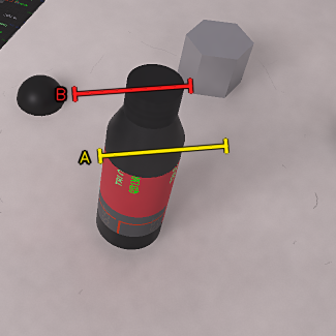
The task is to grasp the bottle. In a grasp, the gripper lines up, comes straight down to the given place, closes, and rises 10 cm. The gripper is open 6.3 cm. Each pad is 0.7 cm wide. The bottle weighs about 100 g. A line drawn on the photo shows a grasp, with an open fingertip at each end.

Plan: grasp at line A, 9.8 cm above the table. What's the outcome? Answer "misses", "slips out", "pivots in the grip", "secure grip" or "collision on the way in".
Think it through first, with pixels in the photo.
Open fingertips: (100, 156) and (226, 145)
Way in: clear.
Between the pads: nothing. They close 0.7 cm to the side of it.
Answer: misses
